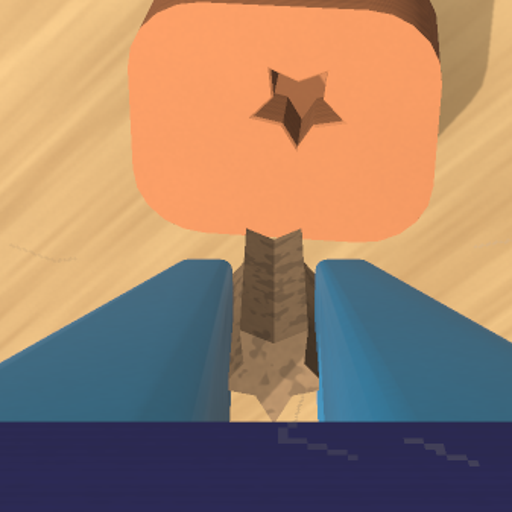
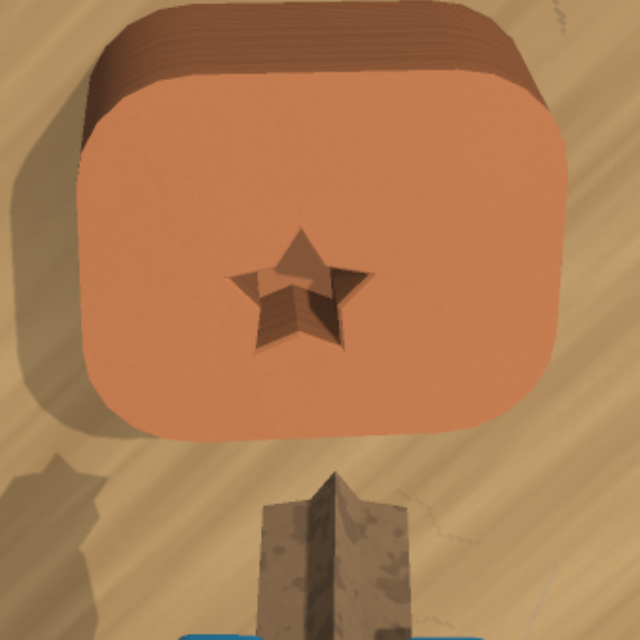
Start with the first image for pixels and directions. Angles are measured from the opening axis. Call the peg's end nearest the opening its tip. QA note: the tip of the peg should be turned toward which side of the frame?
Right
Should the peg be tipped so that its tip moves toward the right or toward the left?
Its tip should move toward the right.
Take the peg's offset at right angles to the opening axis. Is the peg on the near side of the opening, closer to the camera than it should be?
No
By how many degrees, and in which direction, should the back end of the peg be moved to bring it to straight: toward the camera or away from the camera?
12.6°, away from the camera
